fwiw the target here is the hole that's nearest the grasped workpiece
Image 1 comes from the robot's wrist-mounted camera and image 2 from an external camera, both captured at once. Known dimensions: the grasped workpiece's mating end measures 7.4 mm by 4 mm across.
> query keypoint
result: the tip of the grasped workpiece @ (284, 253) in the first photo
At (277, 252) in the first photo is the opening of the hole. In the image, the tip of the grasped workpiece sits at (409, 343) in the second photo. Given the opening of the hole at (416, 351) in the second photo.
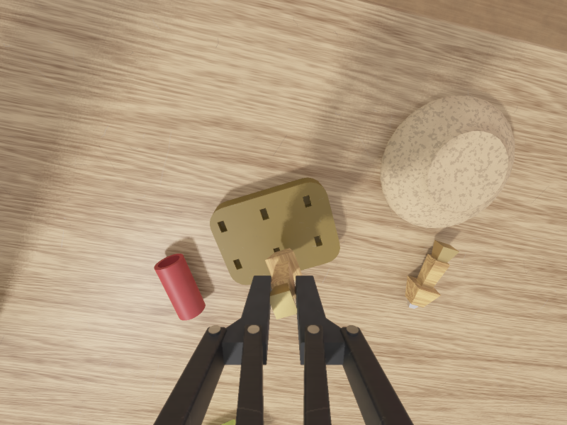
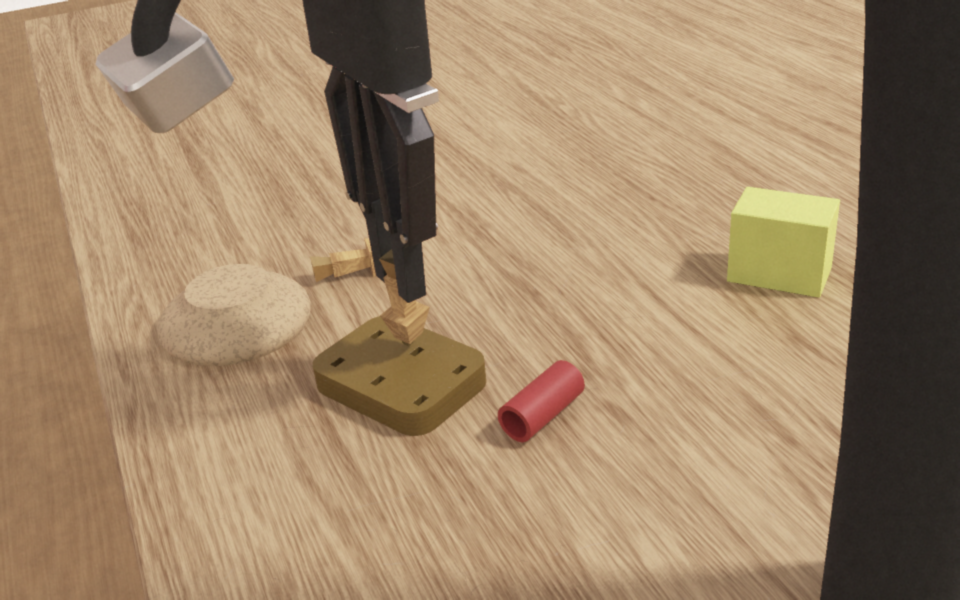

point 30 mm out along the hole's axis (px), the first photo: (279, 276)
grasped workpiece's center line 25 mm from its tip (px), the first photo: (284, 271)
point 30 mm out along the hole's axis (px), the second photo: (410, 304)
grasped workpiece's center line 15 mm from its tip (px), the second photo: (406, 321)
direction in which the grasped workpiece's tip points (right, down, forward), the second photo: [0.07, 0.79, 0.61]
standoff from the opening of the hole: 3.2 mm
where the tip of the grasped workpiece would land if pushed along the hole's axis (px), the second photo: (410, 348)
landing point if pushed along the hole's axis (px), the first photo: (284, 251)
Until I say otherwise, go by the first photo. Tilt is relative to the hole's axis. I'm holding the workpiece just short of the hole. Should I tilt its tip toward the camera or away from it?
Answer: Toward the camera.
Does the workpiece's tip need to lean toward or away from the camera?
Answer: It needs to lean toward the camera.
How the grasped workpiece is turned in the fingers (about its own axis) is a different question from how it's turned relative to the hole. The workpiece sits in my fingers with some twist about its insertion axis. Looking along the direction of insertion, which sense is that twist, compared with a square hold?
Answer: Counterclockwise
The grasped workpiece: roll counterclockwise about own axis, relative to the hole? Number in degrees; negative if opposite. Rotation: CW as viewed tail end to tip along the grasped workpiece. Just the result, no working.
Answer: +2
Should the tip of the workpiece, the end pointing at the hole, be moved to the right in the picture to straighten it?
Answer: No
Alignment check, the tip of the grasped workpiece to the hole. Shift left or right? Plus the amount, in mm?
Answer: 4.9 mm left
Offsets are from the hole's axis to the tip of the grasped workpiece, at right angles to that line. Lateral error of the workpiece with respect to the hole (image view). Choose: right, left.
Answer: Right
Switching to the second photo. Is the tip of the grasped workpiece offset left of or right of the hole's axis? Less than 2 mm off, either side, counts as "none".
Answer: left
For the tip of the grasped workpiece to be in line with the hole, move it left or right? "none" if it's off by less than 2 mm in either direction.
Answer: right
